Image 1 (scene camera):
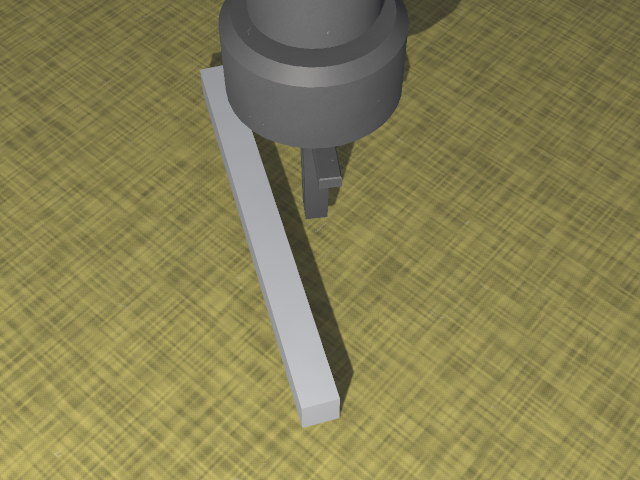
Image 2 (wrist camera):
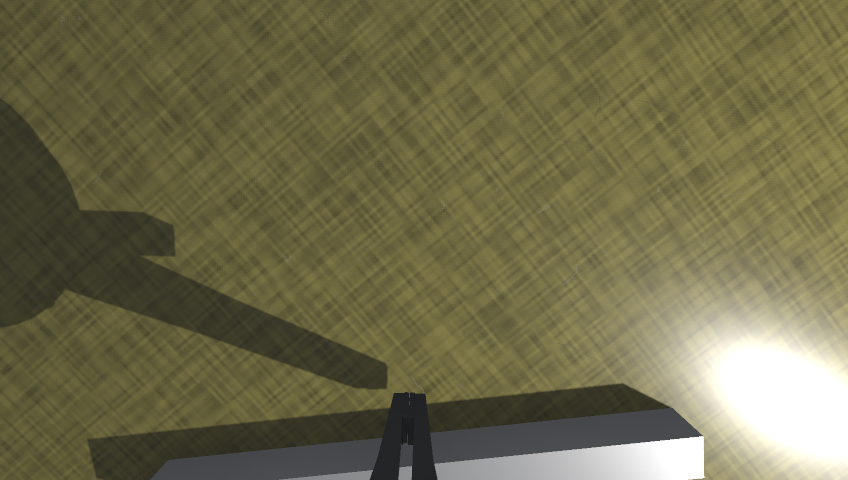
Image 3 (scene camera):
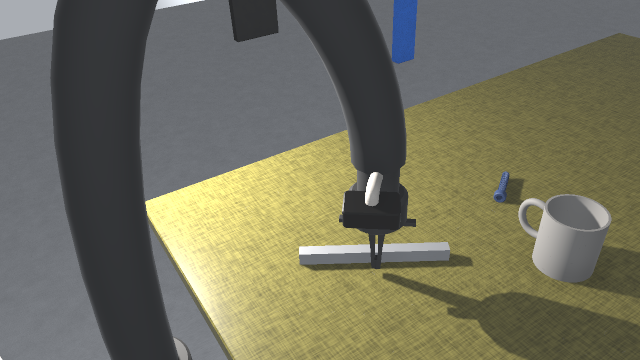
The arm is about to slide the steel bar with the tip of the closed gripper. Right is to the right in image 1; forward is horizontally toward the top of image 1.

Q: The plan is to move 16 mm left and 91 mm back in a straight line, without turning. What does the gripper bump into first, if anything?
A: The steel bar
